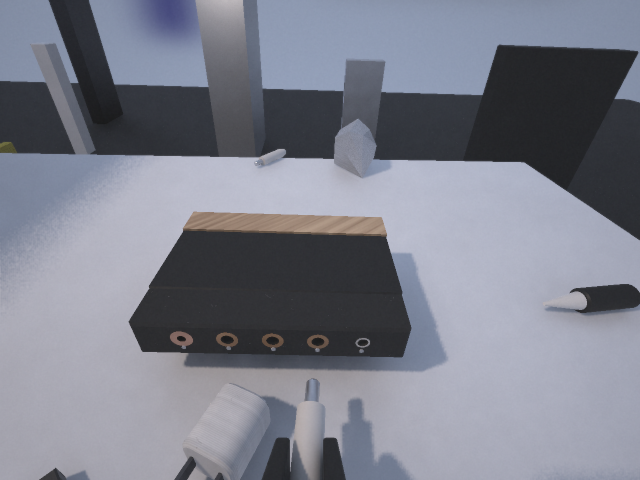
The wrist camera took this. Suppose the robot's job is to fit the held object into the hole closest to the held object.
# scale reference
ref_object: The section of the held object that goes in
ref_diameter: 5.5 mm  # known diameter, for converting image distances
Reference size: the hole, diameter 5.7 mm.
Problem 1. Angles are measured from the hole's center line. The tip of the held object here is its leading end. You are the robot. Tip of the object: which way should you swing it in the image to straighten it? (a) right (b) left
b

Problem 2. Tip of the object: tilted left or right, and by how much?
Right by 3°

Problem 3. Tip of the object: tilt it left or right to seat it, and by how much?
Left by 3°

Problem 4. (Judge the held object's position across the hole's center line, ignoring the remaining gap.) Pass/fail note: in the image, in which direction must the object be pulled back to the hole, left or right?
Right

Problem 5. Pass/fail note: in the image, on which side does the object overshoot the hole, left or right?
Left

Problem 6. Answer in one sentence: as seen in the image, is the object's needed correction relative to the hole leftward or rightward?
Its needed correction is rightward.

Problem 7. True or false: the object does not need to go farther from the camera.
True

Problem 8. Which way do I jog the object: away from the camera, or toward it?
toward
